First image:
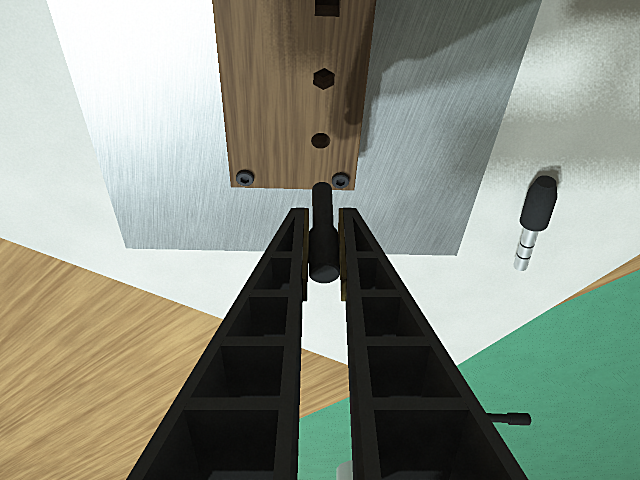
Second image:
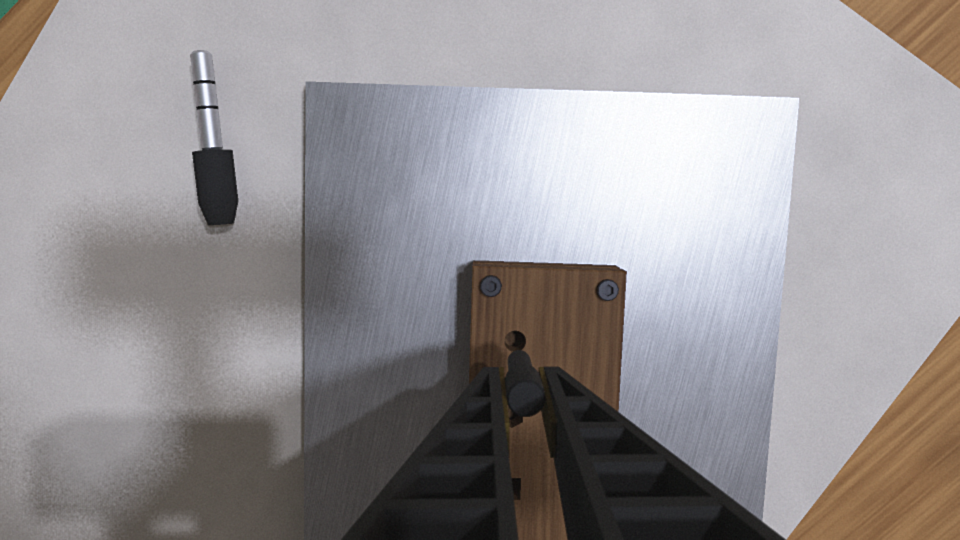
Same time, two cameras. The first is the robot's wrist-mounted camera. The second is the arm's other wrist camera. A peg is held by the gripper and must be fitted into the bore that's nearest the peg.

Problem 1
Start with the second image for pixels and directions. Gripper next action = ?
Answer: It's lined up and straight, so push it straight in.
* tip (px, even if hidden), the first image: [322, 188]
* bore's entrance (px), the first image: [320, 140]
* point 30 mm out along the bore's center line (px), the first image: [321, 201]
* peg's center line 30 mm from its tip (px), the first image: [324, 263]
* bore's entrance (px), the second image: [515, 341]
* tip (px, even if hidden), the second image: [518, 360]
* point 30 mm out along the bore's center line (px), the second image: [520, 366]
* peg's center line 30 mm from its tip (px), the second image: [525, 393]
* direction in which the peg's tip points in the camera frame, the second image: [0.01, -0.12, 0.99]
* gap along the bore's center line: 24.3 mm
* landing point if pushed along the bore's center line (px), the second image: [514, 341]
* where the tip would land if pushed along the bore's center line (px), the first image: [321, 140]
